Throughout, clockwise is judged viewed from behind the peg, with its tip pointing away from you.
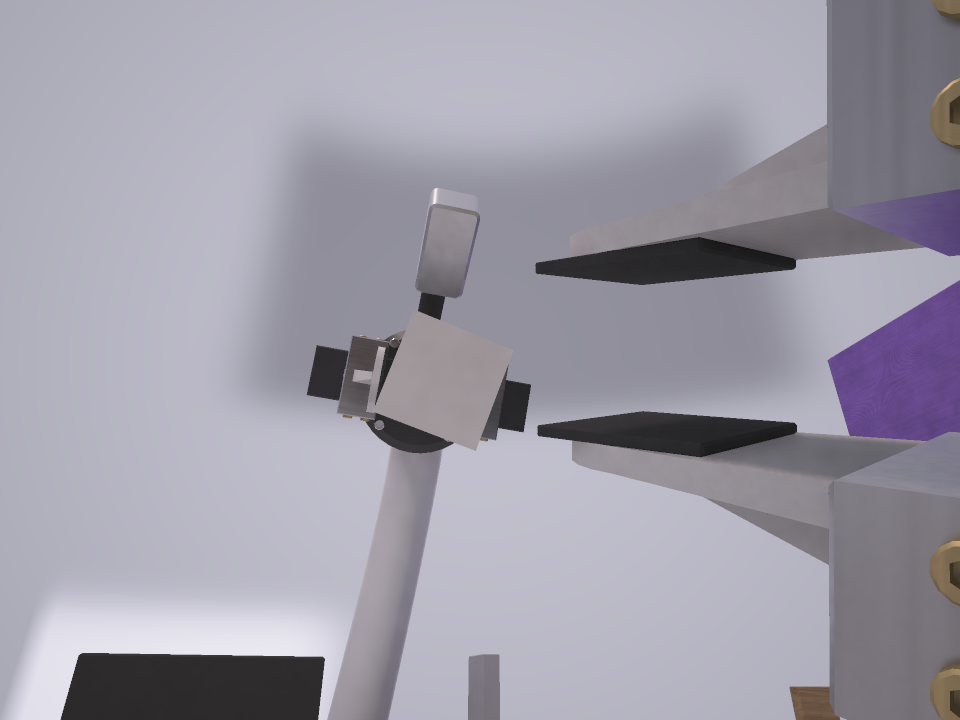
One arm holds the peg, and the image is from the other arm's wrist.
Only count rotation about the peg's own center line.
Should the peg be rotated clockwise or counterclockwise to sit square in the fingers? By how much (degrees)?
11° clockwise

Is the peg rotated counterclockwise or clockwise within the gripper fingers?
Counterclockwise

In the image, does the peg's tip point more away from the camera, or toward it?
Toward
